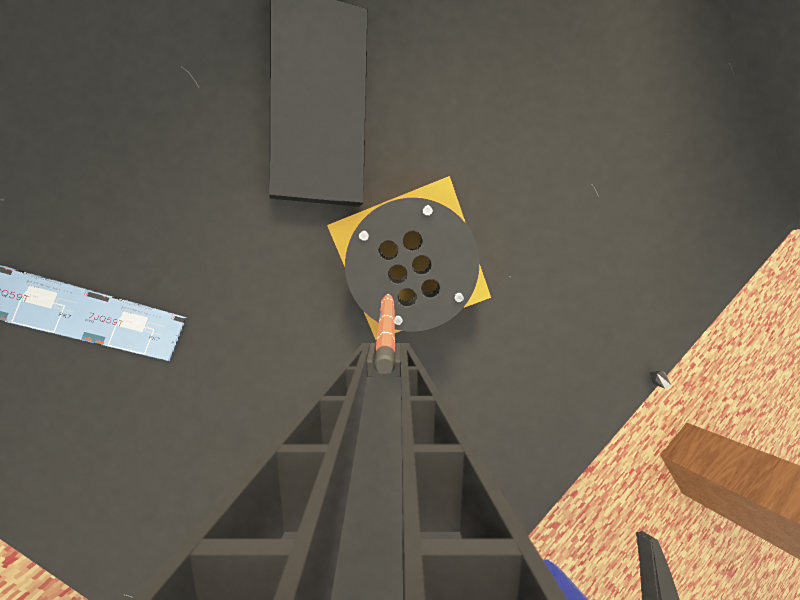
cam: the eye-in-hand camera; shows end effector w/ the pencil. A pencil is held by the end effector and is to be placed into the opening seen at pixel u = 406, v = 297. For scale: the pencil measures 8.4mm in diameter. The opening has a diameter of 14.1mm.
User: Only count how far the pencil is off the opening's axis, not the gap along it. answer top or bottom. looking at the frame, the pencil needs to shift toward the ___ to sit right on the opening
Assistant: bottom
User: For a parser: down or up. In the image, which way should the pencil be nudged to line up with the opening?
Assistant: down
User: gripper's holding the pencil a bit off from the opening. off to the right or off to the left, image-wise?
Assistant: to the left
